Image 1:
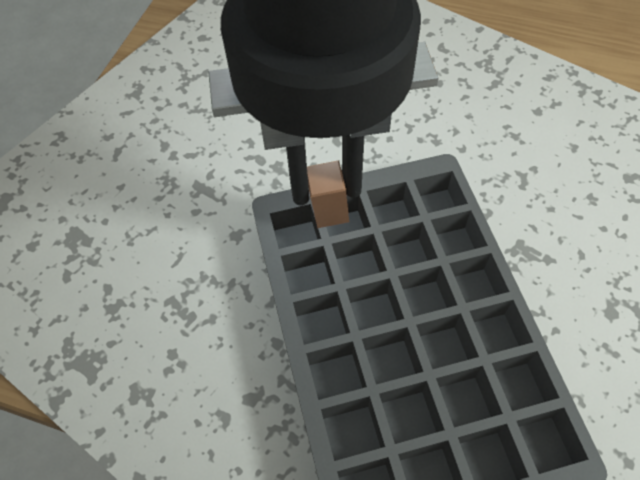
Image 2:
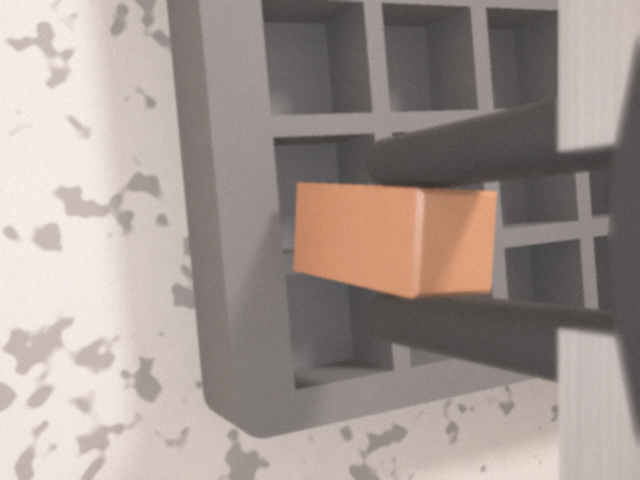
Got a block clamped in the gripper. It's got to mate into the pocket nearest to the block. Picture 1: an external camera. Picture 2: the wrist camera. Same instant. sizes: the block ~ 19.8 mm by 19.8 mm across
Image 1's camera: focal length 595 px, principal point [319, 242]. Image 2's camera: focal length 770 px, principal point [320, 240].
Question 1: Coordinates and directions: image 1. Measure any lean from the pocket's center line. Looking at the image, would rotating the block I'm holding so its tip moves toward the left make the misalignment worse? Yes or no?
No
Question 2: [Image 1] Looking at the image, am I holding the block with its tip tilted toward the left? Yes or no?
No
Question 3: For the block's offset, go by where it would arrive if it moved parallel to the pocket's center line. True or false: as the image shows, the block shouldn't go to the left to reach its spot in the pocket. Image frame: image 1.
True
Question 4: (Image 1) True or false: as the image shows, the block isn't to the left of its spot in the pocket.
False
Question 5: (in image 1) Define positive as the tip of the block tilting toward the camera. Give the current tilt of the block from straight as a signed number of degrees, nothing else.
-8
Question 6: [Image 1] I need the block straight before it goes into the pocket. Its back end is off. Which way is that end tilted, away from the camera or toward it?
Toward the camera.
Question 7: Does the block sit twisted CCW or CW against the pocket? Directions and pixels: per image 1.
It sits twisted 5° CW.
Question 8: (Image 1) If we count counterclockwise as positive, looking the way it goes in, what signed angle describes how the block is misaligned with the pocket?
-5°
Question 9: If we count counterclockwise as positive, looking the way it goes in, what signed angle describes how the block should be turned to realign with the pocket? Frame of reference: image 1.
5°
